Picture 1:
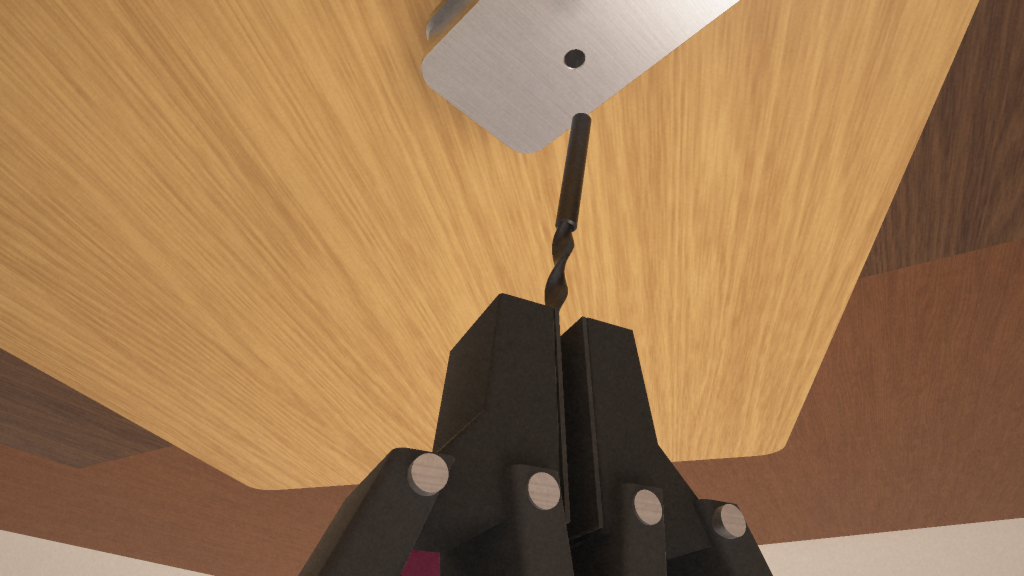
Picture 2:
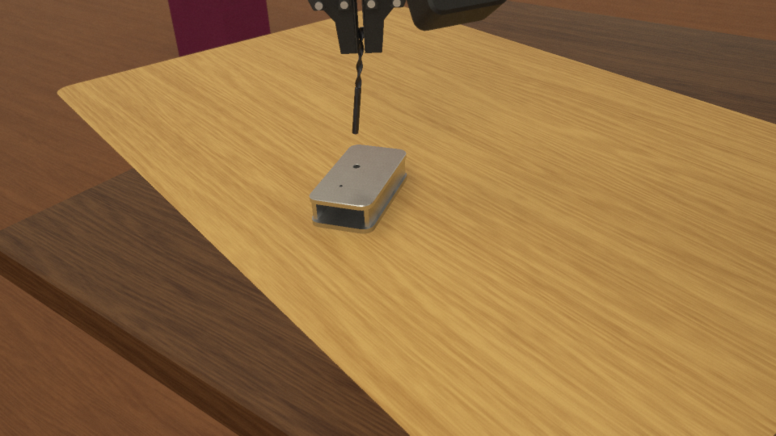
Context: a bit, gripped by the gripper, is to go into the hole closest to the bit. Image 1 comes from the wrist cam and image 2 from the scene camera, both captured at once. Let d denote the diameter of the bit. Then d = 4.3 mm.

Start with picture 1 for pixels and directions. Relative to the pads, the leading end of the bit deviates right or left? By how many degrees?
Right, 7°
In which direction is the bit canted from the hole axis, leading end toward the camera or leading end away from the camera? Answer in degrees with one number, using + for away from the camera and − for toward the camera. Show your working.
Leading end at [581, 119]
30 mm back along its center line: [566, 224]
If it were straight, that would be at [592, 220]
The difference has a component of 3.0 px away from the camera
At about 3.43 px/mm, that's 3.0 / 3.43 = 0.9 mm
Its back end leans asin(0.9 / 30) = 2° that way, so its leading end points toward the camera
Final answer: -2
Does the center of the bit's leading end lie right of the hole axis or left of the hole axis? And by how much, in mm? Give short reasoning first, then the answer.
Leading end at [581, 119], hole at [574, 59]
Gap along the axis ≈ 25.1 mm
Pushed straight in, it lands at [574, 52]
Its miss has a component of 0.8 px right
Scale that way ≈ 4.09 px/mm
Offset = 0.8 / 4.09 = 0.2 mm
Final answer: Right, 0.2 mm
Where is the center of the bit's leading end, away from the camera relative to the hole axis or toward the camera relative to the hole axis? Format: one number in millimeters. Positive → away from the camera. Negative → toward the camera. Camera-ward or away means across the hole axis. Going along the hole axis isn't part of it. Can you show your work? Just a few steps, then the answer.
Picture 1: leading end at [581, 119], hole at [574, 59]
Picture 2: leading end at [355, 133], hole at [356, 166]
Let g be the gap along the axis, d the offset away from picture 1's camera, and s the offset to the right in picture 1
s ≈ 0.2 mm
In picture 1 it looks 12.5 mm out along the axis: 0.56 g + 0.83 d = 12.5
In picture 2 it looks 21.5 mm out along the axis: 0.89 g + 0.4 d - 0.24 s = 21.5
Solving: g = 25.0 mm, d = -1.8 mm
Final answer: -1.8
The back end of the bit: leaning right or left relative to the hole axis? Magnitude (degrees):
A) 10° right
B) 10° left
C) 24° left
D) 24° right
B
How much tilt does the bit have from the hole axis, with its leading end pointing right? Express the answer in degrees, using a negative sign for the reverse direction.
10
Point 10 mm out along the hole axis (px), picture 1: [577, 84]
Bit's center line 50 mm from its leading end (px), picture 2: [360, 57]
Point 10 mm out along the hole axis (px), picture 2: [355, 153]
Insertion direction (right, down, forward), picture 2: [0.04, 0.85, 0.53]
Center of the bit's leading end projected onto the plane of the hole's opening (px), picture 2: [357, 167]
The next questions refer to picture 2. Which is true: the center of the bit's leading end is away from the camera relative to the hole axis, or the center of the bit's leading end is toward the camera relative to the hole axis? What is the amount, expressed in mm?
Toward, 1.6 mm
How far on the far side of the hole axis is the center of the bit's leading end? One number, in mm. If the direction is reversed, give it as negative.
-1.6
